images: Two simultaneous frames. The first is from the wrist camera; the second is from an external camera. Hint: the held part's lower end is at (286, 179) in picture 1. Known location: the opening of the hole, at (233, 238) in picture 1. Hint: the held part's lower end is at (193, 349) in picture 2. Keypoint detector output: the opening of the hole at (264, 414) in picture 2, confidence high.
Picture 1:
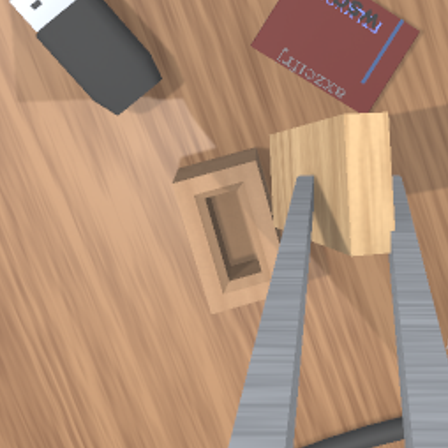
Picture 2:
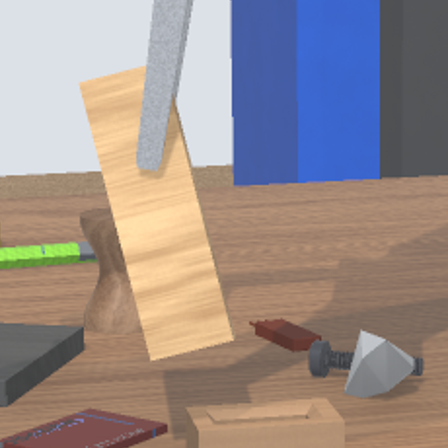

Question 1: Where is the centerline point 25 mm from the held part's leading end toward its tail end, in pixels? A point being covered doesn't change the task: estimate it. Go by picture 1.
(311, 180)
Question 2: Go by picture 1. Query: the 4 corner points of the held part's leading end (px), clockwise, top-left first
(269, 134), (298, 133), (303, 224), (273, 226)
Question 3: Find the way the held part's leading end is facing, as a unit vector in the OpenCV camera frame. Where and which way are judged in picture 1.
[-0.25, 0.12, 0.96]
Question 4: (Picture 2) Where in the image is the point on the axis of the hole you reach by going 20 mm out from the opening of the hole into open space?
(262, 324)
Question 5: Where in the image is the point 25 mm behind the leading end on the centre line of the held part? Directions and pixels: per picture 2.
(165, 239)
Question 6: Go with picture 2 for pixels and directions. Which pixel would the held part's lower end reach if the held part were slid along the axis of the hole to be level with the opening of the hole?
(194, 399)
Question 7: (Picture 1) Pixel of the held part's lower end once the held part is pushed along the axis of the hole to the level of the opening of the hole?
(284, 166)
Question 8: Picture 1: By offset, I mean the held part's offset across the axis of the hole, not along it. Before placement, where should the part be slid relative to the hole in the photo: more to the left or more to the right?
It should be slid more to the left.
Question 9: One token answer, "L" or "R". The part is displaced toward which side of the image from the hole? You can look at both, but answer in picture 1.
R
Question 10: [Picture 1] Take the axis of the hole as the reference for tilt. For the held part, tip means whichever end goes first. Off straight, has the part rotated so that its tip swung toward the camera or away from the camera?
Away from the camera
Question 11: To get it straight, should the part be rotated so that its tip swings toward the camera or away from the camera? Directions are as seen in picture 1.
Toward the camera
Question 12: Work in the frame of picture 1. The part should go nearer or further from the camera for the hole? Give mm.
Further, 16.4 mm.
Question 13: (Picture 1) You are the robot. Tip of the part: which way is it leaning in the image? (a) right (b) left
b
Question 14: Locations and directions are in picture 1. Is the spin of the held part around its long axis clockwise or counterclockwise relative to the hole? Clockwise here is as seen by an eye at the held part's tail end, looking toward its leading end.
clockwise
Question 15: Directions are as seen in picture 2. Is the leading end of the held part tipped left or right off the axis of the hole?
right
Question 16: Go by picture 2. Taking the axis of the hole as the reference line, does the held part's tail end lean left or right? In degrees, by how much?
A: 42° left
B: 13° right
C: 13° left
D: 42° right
C
